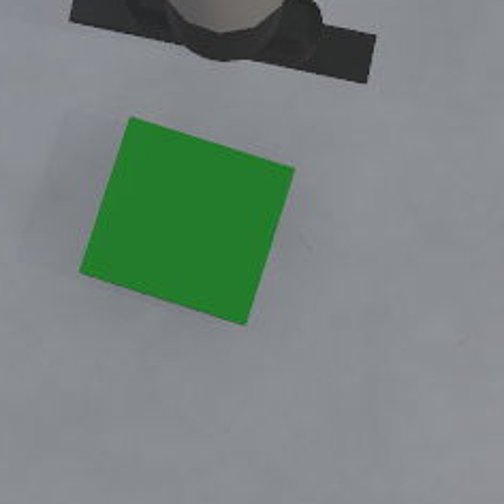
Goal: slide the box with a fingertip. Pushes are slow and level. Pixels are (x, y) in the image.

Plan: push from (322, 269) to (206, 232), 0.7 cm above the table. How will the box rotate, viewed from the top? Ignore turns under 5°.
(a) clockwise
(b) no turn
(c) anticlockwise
b
